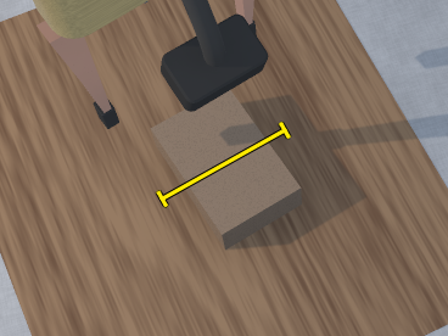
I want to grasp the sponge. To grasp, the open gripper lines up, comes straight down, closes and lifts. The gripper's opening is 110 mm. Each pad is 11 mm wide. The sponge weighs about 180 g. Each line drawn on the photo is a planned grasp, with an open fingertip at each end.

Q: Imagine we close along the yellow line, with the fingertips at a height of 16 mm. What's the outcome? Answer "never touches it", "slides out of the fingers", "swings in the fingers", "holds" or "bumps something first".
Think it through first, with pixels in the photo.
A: Open fingertips: (162, 198) and (284, 130)
Way in: clear.
The fingers overlap it by 14 mm from their tips.
Width at the pads: 69 mm
Once gripped, the pads press on it head-on.
Weight: about 180 g
Center of mass: (226, 166), 3 mm horizontally from the middle of where it's gripped
The pads can hold that.
Answer: holds
